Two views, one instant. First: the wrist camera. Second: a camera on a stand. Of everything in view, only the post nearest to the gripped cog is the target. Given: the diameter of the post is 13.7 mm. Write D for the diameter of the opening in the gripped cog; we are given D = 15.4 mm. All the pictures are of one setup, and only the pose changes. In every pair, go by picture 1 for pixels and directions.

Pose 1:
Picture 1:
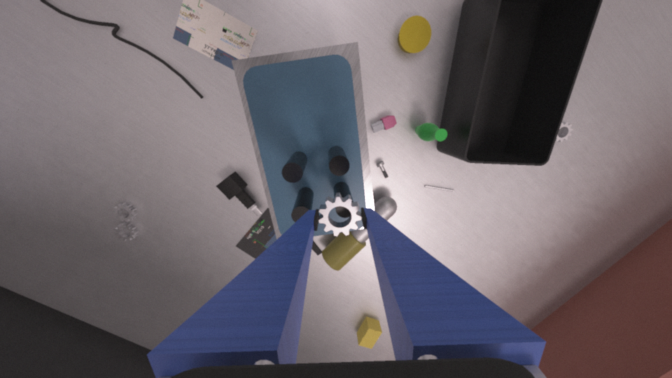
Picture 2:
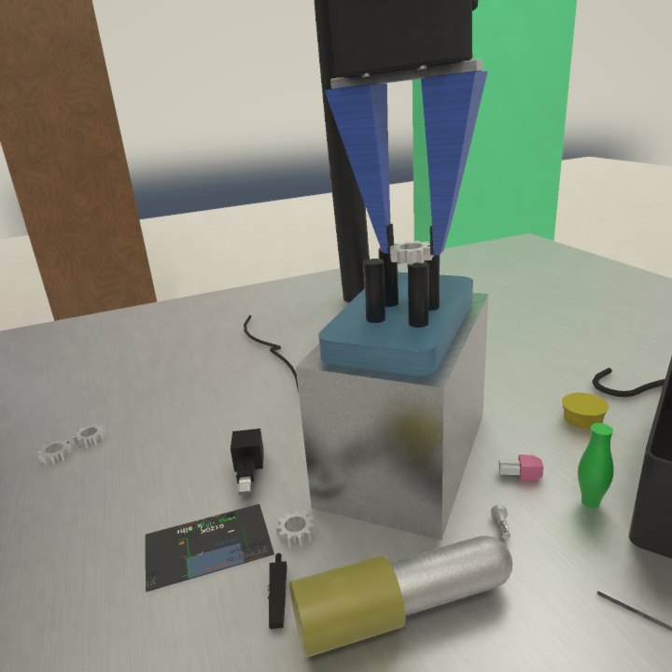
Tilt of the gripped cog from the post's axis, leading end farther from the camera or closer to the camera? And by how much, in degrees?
0.7° farther
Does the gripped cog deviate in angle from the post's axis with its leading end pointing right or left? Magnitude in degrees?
2.5° right

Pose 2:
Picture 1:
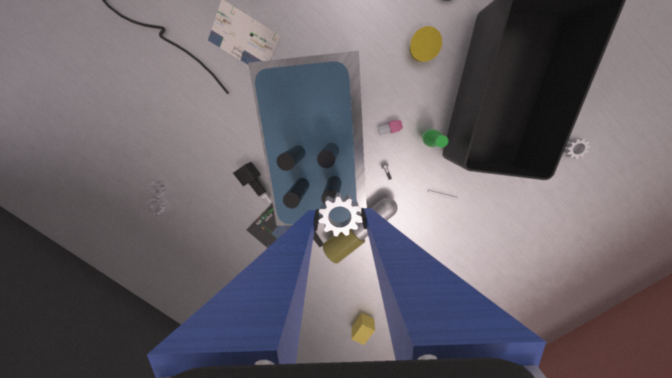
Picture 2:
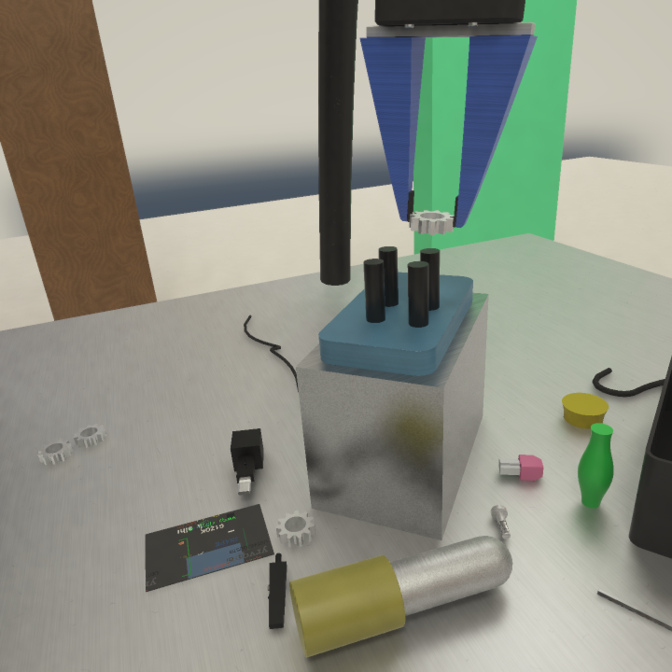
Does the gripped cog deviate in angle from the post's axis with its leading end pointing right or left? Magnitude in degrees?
4.3° left

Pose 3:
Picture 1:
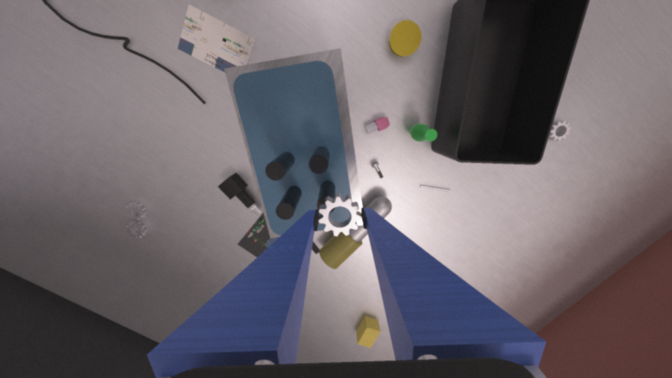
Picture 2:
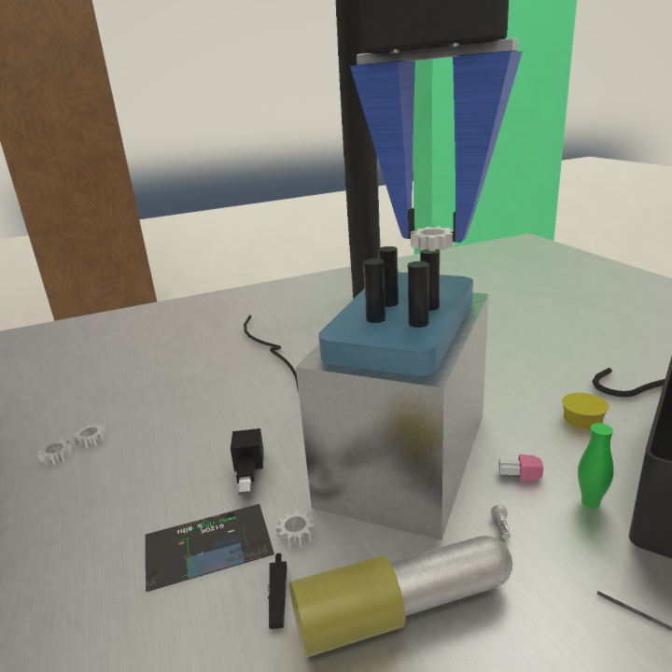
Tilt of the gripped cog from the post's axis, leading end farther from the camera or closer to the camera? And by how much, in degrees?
0.4° closer
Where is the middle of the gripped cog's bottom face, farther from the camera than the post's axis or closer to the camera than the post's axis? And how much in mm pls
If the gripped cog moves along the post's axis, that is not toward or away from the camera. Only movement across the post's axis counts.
1.1 mm closer
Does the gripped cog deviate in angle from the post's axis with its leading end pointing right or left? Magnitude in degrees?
0.1° right
